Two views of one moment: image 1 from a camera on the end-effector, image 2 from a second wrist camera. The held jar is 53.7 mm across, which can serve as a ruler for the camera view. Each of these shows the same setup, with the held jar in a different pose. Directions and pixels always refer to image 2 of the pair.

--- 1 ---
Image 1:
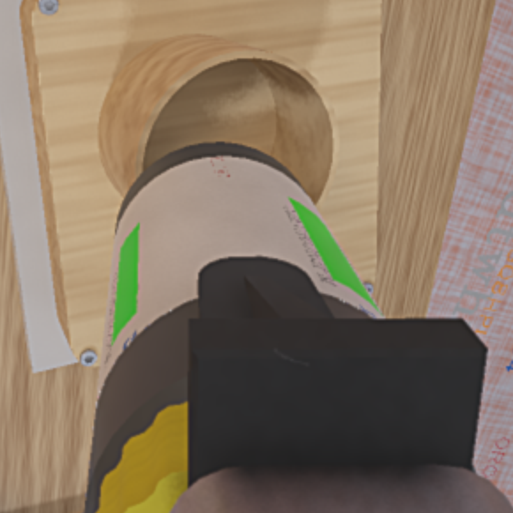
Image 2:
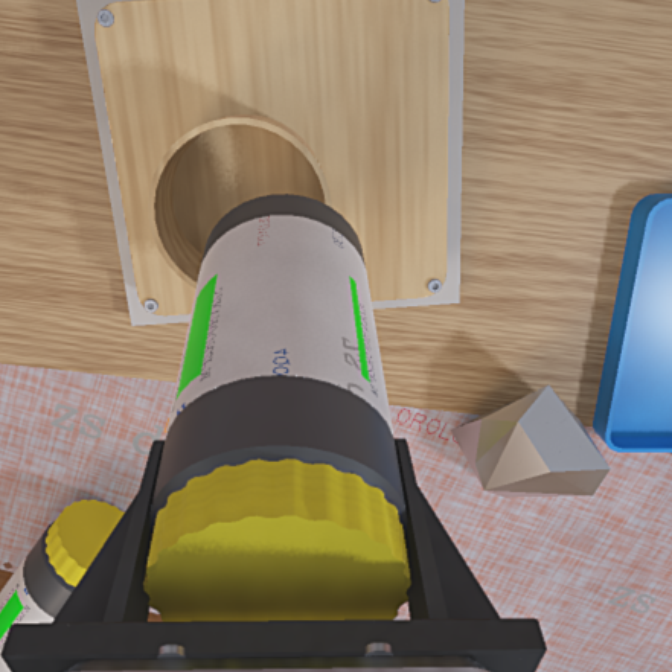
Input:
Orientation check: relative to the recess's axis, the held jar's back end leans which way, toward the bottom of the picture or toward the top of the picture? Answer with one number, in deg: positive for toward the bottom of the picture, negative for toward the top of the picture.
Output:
18.6
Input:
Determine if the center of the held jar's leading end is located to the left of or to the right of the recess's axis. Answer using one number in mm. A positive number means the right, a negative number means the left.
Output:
15
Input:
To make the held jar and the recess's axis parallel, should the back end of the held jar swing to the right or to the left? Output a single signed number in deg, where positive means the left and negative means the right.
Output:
0.0
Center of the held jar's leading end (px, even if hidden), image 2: (283, 263)
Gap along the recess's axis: 14 mm

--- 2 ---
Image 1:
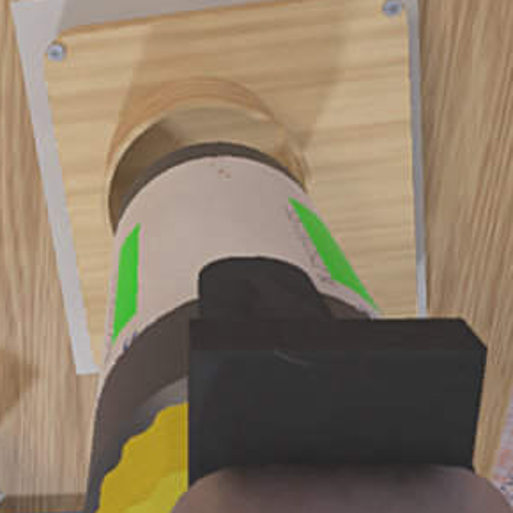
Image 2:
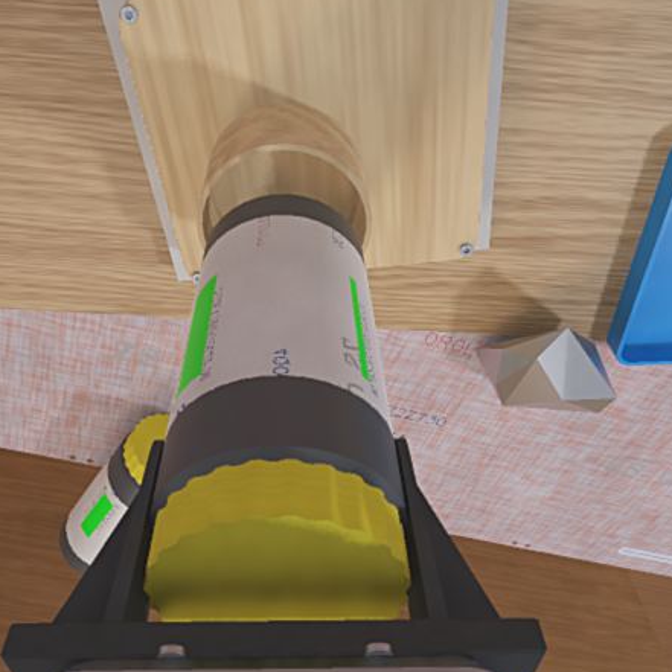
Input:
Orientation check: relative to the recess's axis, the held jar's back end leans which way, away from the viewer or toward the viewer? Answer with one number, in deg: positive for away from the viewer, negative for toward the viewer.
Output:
0.0
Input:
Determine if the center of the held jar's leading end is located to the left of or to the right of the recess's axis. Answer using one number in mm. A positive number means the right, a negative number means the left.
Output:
0
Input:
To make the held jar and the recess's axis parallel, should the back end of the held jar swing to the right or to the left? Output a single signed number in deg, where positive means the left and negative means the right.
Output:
0.0
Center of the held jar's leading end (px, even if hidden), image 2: (283, 263)
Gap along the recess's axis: 24 mm

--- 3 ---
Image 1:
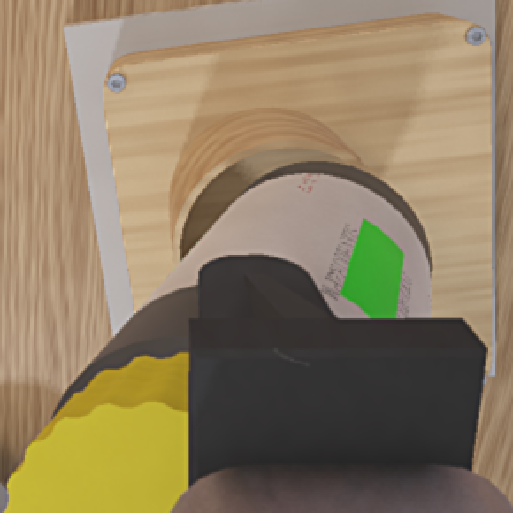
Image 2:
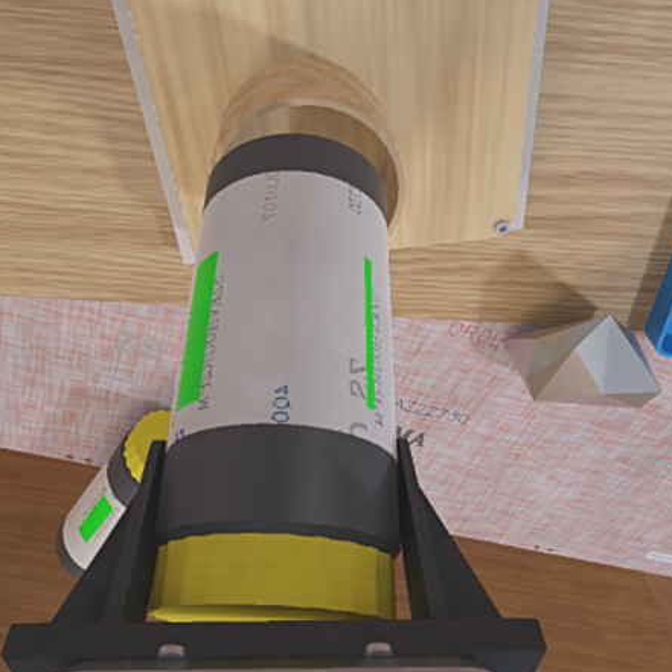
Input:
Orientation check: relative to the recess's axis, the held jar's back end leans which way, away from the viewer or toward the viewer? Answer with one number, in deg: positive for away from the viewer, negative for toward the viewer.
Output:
20.8
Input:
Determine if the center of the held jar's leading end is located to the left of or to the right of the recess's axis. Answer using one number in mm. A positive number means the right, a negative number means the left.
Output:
-3
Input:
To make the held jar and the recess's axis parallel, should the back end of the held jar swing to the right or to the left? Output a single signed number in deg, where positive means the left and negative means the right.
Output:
-3.2
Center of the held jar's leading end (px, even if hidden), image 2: (296, 196)
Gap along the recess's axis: 13 mm

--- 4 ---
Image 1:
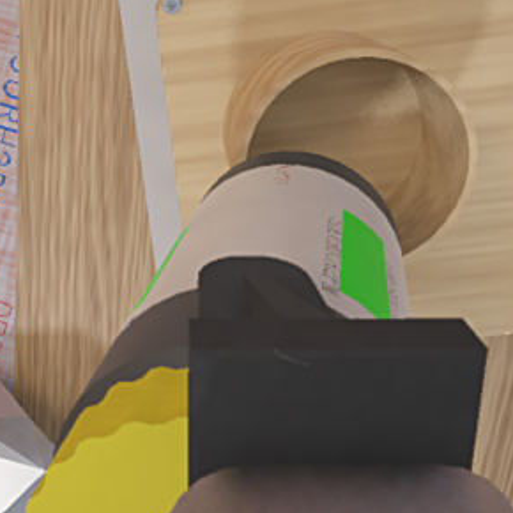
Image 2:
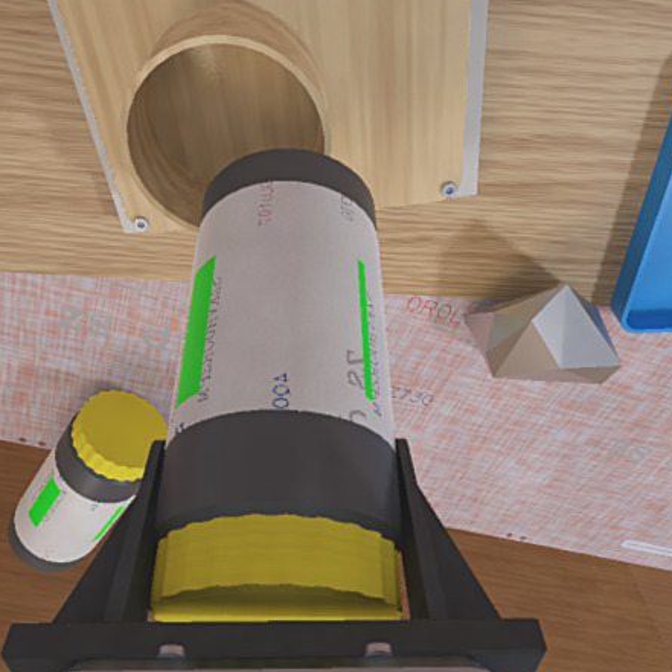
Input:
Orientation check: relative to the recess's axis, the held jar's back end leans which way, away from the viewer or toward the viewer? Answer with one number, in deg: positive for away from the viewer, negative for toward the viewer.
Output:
15.2
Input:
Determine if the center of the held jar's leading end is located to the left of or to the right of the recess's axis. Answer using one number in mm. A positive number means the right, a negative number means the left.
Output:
21
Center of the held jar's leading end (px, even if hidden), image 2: (289, 214)
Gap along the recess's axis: 9 mm

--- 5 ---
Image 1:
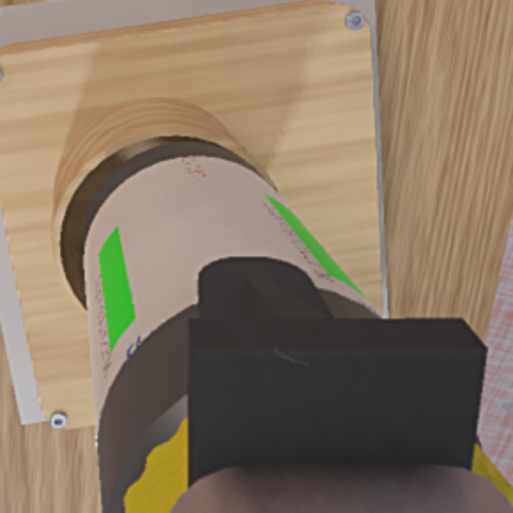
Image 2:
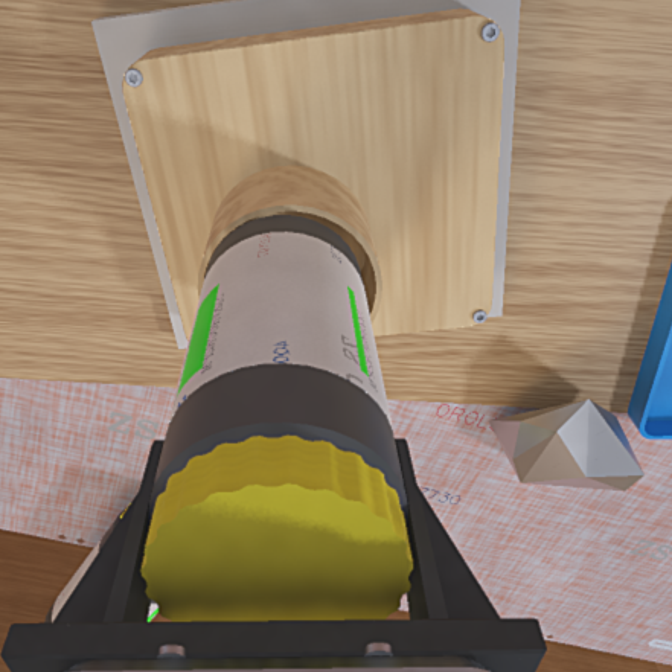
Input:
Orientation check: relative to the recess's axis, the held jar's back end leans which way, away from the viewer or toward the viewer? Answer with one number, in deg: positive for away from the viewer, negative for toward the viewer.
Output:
0.0
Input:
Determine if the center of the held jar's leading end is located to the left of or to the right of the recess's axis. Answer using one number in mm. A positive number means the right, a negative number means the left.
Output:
-2
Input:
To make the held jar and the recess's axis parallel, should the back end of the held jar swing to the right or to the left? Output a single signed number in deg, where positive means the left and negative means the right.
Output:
0.4
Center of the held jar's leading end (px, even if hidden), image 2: (283, 285)
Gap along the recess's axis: 0 mm
